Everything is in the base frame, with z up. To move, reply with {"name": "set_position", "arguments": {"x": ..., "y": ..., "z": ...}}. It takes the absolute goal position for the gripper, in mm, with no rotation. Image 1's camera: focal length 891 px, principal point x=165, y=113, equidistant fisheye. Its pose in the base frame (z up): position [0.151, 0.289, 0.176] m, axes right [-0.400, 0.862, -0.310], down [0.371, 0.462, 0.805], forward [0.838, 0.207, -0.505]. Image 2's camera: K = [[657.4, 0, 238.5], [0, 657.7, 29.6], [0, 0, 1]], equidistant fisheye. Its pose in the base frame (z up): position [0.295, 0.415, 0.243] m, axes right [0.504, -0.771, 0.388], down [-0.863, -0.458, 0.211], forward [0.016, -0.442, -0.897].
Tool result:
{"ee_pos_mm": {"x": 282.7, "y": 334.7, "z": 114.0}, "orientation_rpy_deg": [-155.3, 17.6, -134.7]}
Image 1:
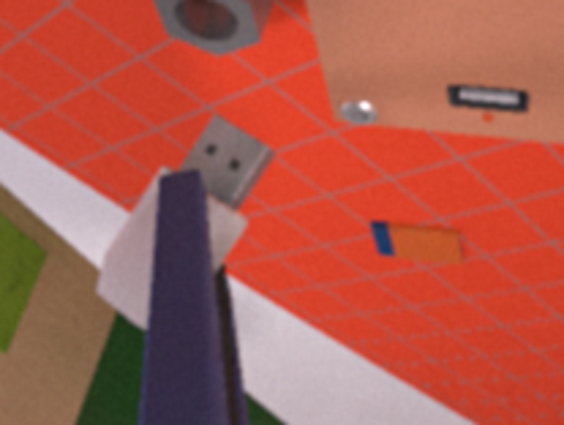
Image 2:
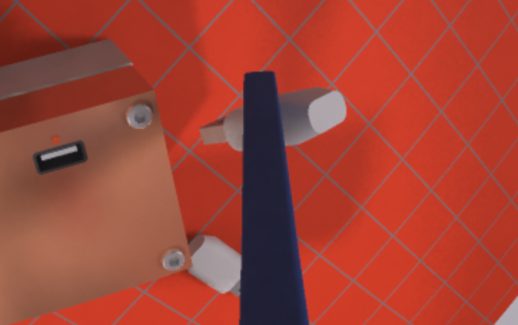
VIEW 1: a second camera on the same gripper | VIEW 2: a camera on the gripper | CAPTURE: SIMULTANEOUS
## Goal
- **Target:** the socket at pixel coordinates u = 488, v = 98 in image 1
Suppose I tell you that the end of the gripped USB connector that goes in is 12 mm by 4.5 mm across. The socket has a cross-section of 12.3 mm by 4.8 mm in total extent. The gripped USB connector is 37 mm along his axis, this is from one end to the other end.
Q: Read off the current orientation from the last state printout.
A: [-155.3, 17.6, -134.7]
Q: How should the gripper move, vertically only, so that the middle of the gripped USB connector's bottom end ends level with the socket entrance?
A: {"name": "set_position", "arguments": {"x": 282.7, "y": 334.7, "z": 102.6}}
